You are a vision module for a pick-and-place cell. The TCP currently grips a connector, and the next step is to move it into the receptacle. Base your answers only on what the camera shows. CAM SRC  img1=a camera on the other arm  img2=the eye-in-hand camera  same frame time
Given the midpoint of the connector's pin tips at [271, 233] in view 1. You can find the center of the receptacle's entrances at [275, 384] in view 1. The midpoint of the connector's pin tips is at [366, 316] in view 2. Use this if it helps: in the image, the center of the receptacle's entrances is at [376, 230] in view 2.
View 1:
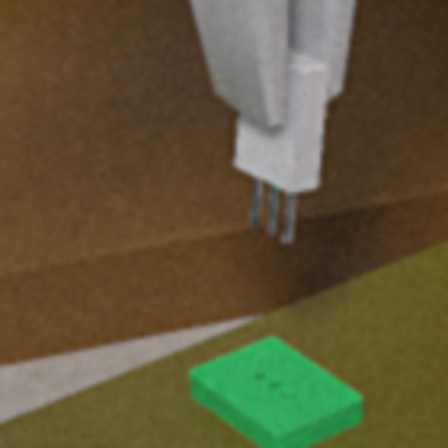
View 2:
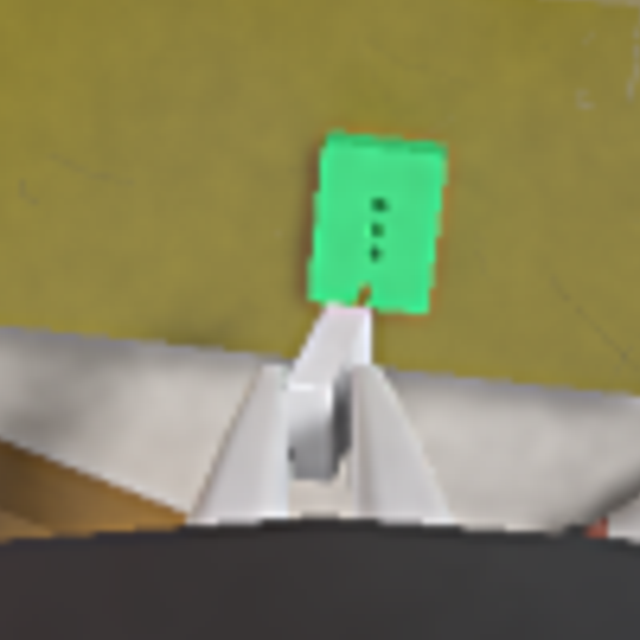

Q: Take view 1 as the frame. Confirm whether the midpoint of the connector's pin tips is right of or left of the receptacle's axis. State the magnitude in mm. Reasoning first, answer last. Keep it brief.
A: Tip at [271, 233], receptacle at [275, 384]
Gap along the axis ≈ 18.7 mm
Pushed straight in, it lands at [278, 387]
Its miss has a component of 3.6 px right
Scale that way ≈ 9.42 px/mm
Offset = 3.6 / 9.42 = 0.4 mm
Answer: 0.4 mm right
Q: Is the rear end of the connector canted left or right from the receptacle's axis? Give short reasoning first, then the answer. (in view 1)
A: Tip at [271, 233]
10 mm back along its center line: [279, 142]
If it were straight, that would be at [266, 147]
The difference has a component of 12.8 px right
At about 9.95 px/mm, that's 12.8 / 9.95 = 1.3 mm
Its rear end leans asin(1.3 / 10) = 7° that way, so its tip points left
Answer: Right
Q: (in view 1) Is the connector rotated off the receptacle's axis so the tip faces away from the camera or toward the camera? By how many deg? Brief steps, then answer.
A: Tip at [271, 233]
10 mm back along its center line: [279, 142]
If it were straight, that would be at [266, 147]
The difference has a component of 5.7 px away from the camera
At about 4.55 px/mm, that's 5.7 / 4.55 = 1.3 mm
Its rear end leans asin(1.3 / 10) = 7° that way, so its tip points toward the camera
Answer: 7° toward
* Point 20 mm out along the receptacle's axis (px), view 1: [266, 220]
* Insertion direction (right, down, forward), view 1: [-0.01, 0.84, 0.54]
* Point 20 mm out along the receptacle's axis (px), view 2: [365, 330]
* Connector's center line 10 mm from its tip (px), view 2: [337, 375]
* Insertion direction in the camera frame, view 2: [0.07, -0.44, 0.90]
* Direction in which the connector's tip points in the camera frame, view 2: [0.25, -0.44, 0.86]
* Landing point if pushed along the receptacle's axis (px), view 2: [376, 224]
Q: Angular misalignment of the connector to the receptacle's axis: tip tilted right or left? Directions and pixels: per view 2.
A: Right
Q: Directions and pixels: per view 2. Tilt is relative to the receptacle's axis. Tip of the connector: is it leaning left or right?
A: Right.
